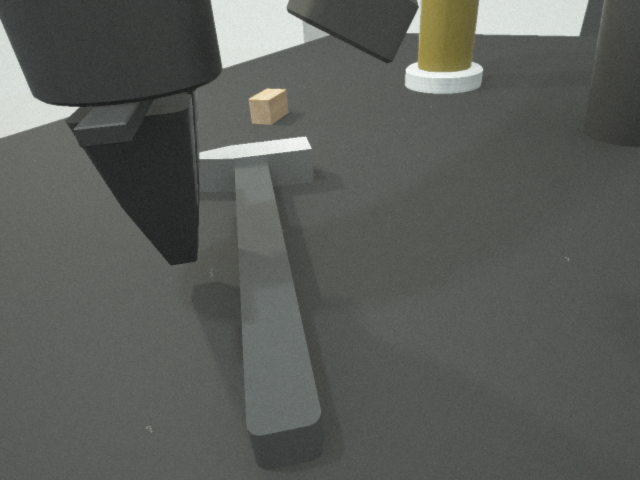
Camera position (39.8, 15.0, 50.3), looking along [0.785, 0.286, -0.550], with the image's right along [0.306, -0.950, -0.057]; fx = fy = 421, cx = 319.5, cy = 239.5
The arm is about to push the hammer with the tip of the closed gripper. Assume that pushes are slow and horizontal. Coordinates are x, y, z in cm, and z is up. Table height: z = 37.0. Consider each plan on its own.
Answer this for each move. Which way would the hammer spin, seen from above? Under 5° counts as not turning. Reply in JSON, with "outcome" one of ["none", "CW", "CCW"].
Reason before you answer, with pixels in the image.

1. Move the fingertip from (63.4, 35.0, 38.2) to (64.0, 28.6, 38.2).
Center of mass: (256, 173)
Path: (169, 170) to (251, 173)
The line of the push goes through the center of mass.
The fingertip meets that side 51° from head-on, so it slides along it, and the force ends up right of the center of mass.
That turns it counterclockwise.
Answer: {"outcome": "CCW"}

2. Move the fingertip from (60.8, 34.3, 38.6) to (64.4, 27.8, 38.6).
Center of mass: (256, 173)
Path: (153, 181) to (263, 167)
Looking along the push, its line passes 0.1 cm left of the center of mass.
That leaves almost no lever to turn it.
Answer: {"outcome": "none"}

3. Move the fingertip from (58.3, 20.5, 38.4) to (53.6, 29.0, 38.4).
Center of mass: (256, 173)
Path: (341, 227) to (156, 254)
Looking along the push, its line passes 8.8 cm left of the center of mass.
Pushing on the left turns it clockwise.
Answer: {"outcome": "CW"}

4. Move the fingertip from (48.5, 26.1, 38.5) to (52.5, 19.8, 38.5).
Center of mass: (256, 173)
Path: (138, 335) to (321, 295)
Looking along the push, its line passes 14.3 cm right of the center of mass.
Pushing on the right turns it counterclockwise.
Answer: {"outcome": "CCW"}

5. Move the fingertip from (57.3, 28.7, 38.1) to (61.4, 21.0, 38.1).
Center of mass: (256, 173)
Path: (200, 223) to (346, 202)
Looking along the push, its line passes 5.8 cm right of the center of mass.
Pushing on the right turns it counterclockwise.
Answer: {"outcome": "CCW"}

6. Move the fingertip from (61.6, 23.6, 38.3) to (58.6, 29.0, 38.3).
Center of mass: (256, 173)
Path: (307, 195) to (207, 208)
Looking along the push, its line passes 4.4 cm left of the center of mass.
Pushing on the left turns it clockwise.
Answer: {"outcome": "CW"}

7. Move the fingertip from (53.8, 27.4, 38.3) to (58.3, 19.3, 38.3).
Center of mass: (256, 173)
Path: (184, 258) to (362, 231)
Looking along the push, its line passes 9.4 cm right of the center of mass.
Pushing on the right turns it counterclockwise.
Answer: {"outcome": "CCW"}
